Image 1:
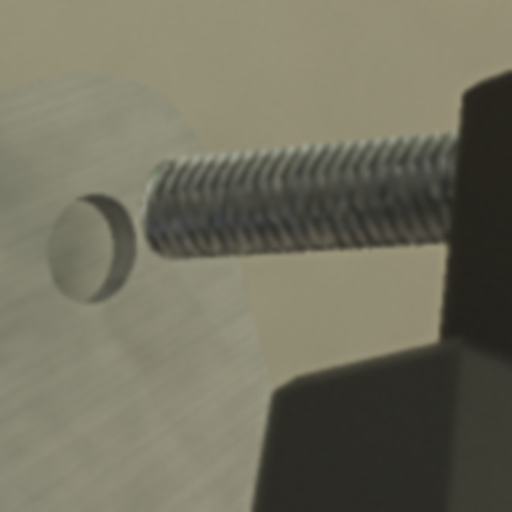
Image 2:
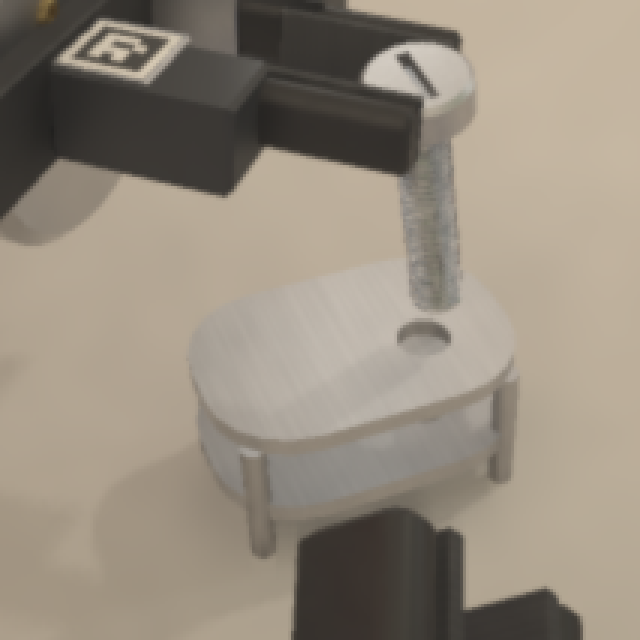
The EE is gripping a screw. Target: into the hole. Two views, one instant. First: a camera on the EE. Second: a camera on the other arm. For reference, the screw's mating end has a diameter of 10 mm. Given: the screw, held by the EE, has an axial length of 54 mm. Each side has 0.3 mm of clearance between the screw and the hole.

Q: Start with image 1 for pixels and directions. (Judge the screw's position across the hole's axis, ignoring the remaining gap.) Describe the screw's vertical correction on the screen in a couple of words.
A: Move it down
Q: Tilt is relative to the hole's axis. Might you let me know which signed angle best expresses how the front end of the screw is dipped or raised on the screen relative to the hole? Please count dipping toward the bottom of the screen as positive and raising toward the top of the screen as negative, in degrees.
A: -6°
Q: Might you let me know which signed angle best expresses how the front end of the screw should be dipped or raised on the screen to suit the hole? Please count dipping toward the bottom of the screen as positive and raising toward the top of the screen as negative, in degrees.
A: +6°
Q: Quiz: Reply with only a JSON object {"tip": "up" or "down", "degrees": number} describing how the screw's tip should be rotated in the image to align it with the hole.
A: {"tip": "down", "degrees": 6}
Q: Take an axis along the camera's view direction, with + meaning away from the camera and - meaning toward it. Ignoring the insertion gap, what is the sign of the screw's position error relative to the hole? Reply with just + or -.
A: +
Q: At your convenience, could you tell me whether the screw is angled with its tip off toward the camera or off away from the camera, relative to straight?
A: Toward
